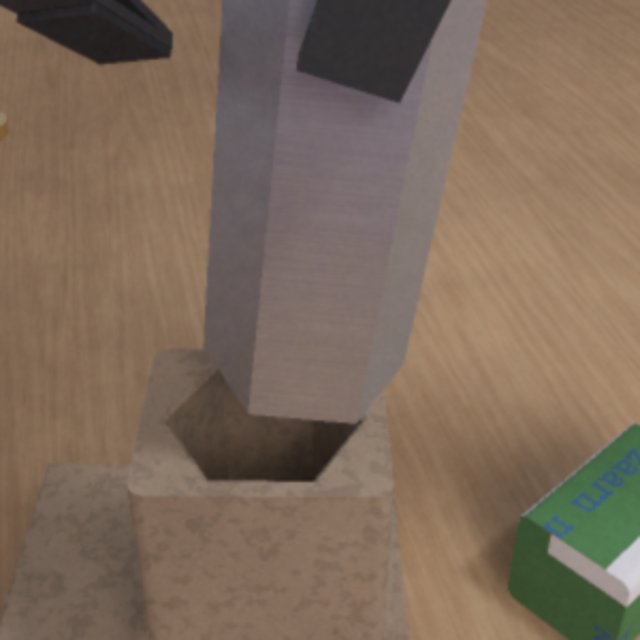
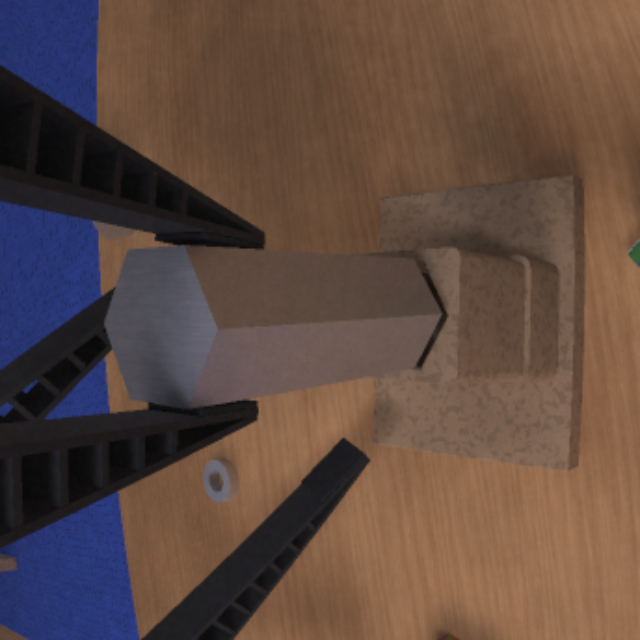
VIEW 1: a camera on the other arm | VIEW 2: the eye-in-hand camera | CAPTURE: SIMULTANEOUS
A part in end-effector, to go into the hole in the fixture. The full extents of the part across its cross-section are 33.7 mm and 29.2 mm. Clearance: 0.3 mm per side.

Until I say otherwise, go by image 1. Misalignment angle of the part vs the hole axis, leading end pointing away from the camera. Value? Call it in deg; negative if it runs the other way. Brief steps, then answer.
If it were straight, the part would be seen about 52° from end-on
It's seen about 48° from end-on
Its rear end leans 52 - 48 = 4° toward the camera, so its leading end points away from the camera
Final answer: 4
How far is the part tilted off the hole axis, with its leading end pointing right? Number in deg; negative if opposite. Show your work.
Leading end at (303, 355)
30 mm back along its center line: (324, 206)
If it were straight, that would be at (302, 197)
The difference has a component of 21.5 px right
At about 6.72 px/mm, that's 21.5 / 6.72 = 3.2 mm
Its rear end leans asin(3.2 / 30) = 6° that way, so its leading end points left
Final answer: -6
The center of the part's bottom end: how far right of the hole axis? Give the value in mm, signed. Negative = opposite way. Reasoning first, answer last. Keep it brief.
Leading end at (303, 355), hole at (263, 416)
Gap along the axis ≈ 13.4 mm
Pushed straight in, it lands at (303, 416)
Its miss has a component of 40.1 px right
Scale that way ≈ 5.72 px/mm
Offset = 40.1 / 5.72 = 7.0 mm
Final answer: 7.0
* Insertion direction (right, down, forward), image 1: [0.03, 0.83, 0.56]
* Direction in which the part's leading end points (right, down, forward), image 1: [-0.08, 0.78, 0.62]
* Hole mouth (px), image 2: (397, 315)
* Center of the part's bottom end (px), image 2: (387, 313)
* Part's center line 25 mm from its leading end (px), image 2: (332, 316)
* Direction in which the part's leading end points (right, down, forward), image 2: [0.59, 0.01, 0.81]
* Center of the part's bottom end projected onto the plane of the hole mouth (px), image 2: (416, 315)
